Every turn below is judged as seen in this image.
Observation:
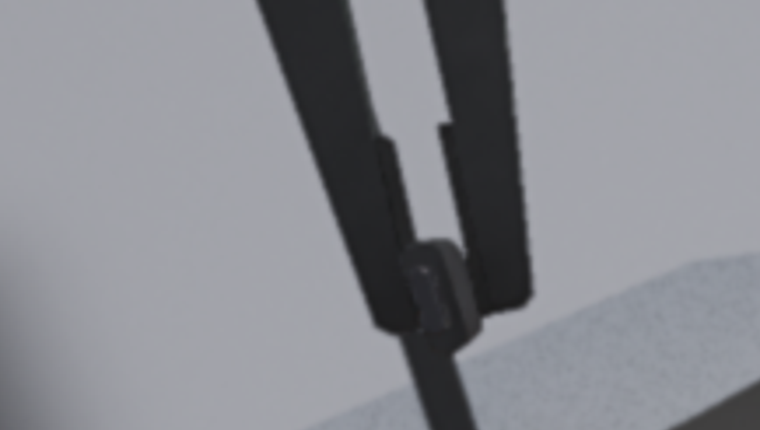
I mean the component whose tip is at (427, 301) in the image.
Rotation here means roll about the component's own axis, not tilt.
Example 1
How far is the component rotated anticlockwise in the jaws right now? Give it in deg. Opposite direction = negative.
4.3
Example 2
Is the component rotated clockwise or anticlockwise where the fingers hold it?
anticlockwise
